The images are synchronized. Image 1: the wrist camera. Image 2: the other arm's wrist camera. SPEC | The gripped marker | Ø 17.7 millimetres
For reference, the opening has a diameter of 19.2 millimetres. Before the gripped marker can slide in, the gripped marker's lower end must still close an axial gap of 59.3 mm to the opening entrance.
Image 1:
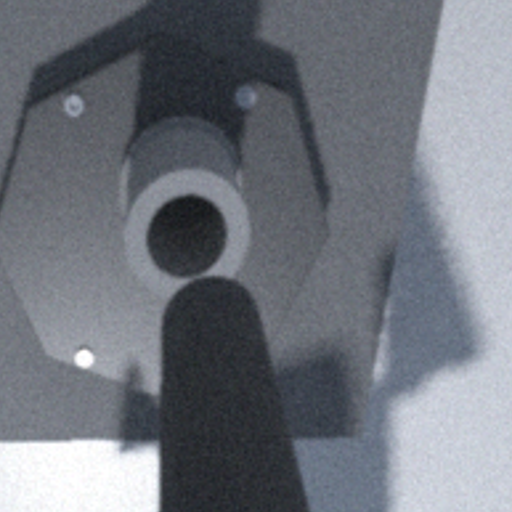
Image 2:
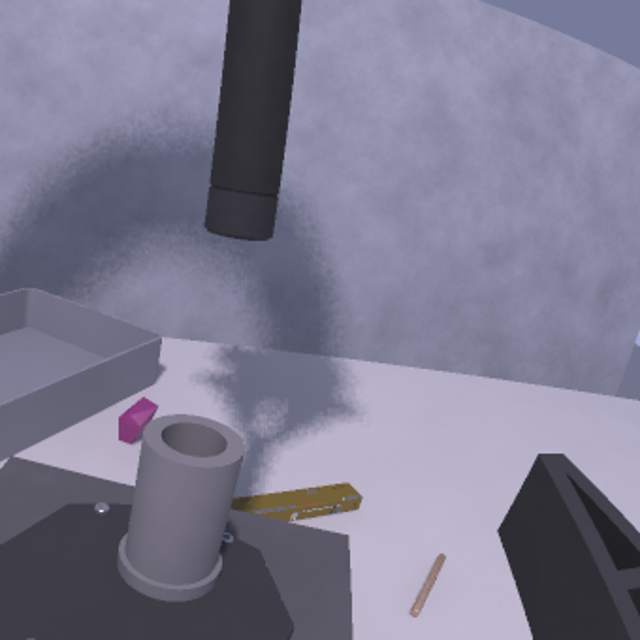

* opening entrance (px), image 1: (186, 237)
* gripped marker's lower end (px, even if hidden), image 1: (210, 323)
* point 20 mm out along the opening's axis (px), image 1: (190, 266)
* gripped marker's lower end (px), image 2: (238, 234)
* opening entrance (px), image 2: (194, 439)
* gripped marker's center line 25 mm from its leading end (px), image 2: (250, 138)
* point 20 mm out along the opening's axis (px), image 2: (206, 376)
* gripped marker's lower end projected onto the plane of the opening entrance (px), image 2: (201, 436)
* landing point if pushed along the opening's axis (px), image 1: (193, 225)
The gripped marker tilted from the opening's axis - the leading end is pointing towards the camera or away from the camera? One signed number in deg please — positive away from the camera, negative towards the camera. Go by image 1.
3
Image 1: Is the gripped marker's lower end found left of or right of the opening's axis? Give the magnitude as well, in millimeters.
2.1 mm right
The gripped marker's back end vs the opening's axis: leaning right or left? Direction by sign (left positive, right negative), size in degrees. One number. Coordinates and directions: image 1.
1
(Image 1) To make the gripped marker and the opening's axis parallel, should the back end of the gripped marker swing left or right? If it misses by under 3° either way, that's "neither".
neither
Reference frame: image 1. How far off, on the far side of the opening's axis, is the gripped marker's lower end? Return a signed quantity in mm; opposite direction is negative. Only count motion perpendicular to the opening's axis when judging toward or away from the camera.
-2.2
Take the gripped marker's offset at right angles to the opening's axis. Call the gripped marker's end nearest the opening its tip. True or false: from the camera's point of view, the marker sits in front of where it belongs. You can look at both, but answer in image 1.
True
